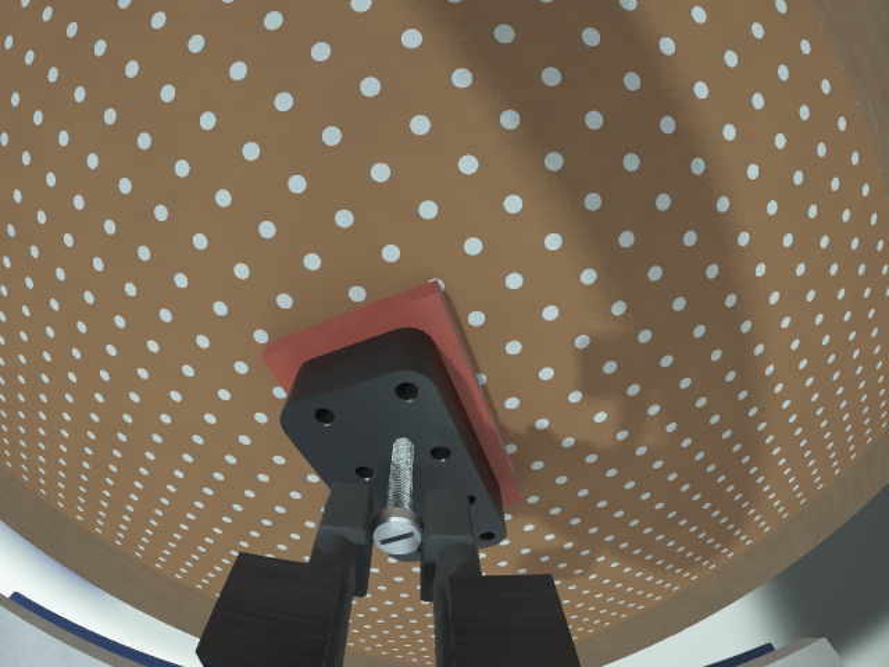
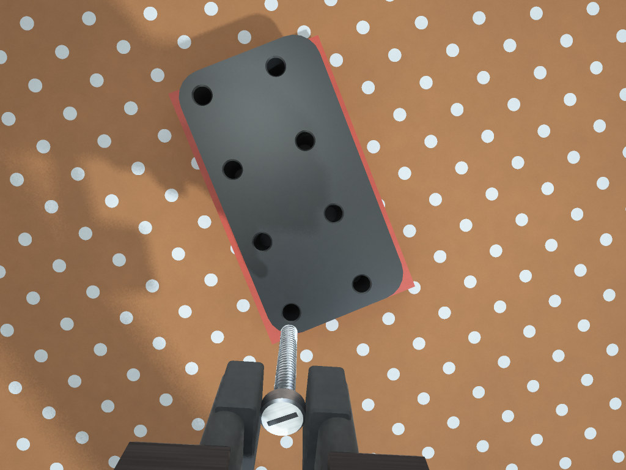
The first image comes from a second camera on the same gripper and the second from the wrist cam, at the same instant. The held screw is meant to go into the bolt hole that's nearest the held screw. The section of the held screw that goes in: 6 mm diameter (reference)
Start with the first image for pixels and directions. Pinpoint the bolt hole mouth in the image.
(406, 392)

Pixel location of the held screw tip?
(403, 446)

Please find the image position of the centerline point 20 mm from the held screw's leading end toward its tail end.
(400, 487)

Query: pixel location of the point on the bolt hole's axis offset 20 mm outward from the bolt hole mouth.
(404, 434)

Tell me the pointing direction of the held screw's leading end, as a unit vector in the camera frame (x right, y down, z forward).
[-0.02, -0.29, 0.96]

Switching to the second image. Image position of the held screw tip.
(289, 331)

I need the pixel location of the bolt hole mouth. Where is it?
(291, 312)

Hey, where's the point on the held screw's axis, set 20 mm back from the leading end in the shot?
(286, 369)

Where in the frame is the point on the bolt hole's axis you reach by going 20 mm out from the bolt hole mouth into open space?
(289, 327)

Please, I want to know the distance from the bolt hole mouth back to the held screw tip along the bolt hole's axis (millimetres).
24.8

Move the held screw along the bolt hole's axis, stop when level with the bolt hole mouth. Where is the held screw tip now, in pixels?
(291, 312)

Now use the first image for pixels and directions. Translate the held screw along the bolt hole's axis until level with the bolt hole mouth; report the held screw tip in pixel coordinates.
(406, 392)

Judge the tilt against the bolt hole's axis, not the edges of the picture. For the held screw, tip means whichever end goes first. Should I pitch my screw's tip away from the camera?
No.

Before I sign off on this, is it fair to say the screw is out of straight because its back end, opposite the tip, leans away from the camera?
No
